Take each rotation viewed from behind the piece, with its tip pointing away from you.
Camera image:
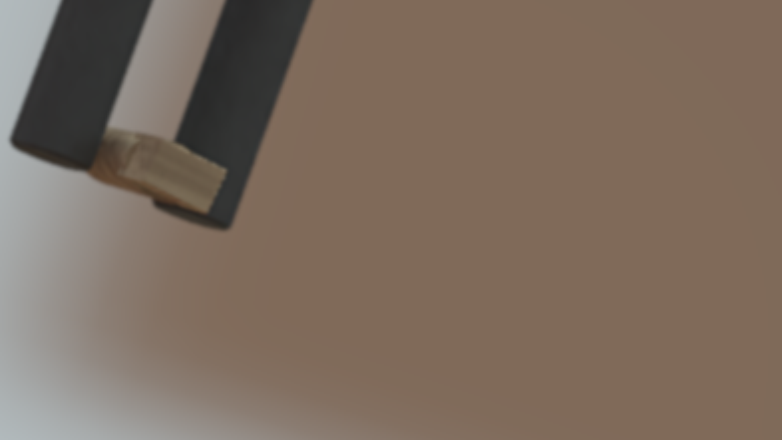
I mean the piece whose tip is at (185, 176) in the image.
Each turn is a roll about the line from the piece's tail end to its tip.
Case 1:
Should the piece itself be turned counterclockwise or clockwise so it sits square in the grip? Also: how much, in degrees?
Clockwise, 3 degrees
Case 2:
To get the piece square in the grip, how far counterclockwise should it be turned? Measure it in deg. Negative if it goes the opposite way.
-3
